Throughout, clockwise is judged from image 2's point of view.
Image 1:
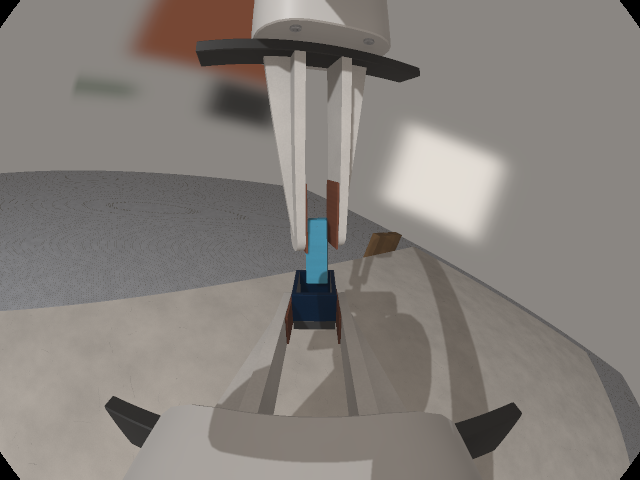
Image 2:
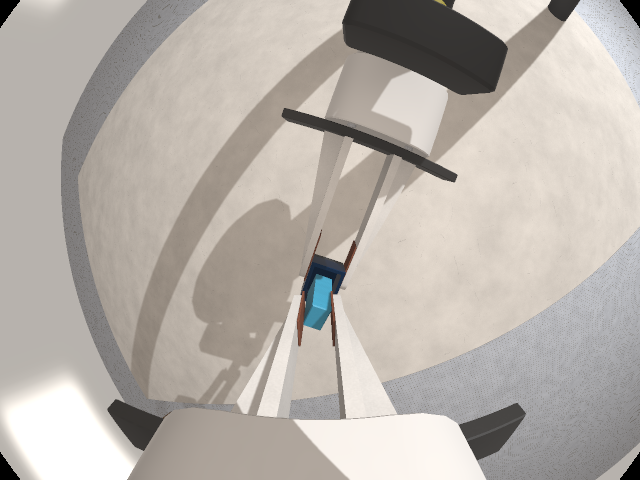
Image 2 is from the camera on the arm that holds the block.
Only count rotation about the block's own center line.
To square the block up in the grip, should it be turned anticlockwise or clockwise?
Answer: anticlockwise
